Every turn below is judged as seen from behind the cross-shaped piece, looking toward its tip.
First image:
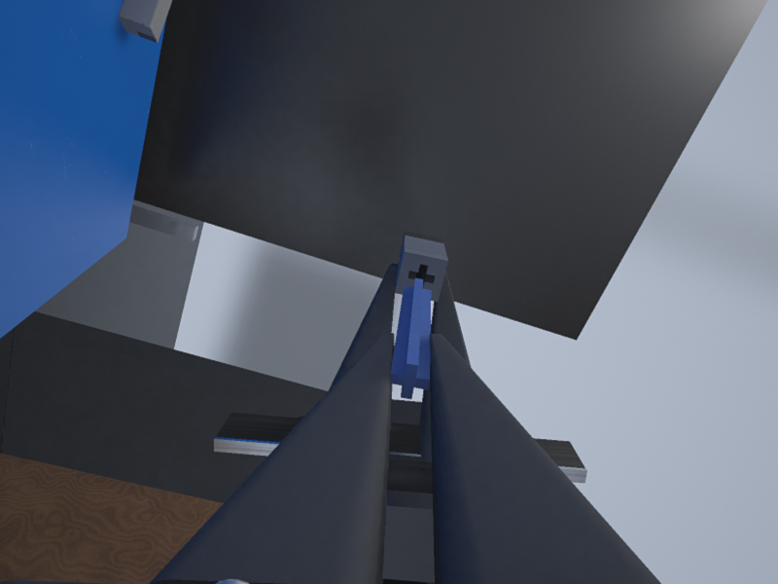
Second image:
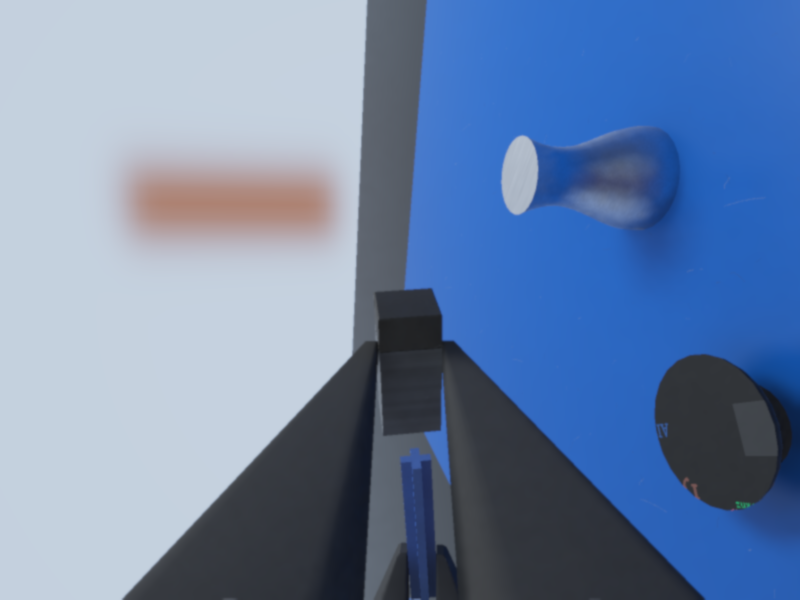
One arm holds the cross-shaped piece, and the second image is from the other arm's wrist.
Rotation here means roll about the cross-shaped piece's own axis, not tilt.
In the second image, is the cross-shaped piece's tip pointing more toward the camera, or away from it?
toward
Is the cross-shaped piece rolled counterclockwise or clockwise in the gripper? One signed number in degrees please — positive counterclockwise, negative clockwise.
-8.6
